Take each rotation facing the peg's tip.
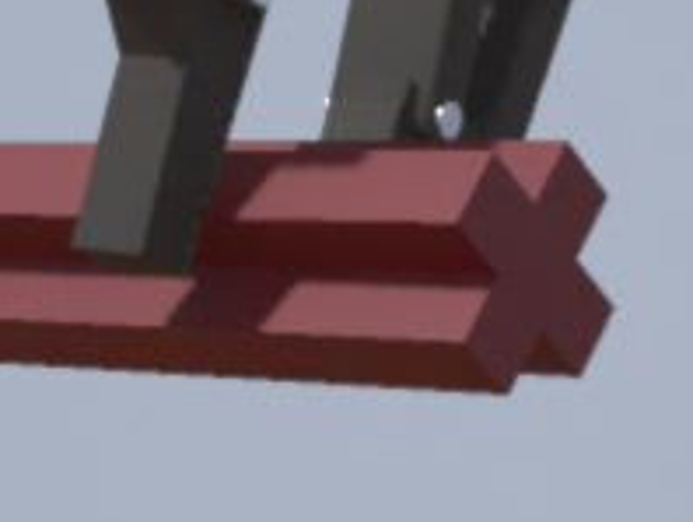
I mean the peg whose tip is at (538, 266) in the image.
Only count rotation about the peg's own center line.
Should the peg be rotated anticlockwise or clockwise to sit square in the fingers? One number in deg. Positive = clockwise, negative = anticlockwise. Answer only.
-18
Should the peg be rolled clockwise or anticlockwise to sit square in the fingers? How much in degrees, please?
anticlockwise, 18°
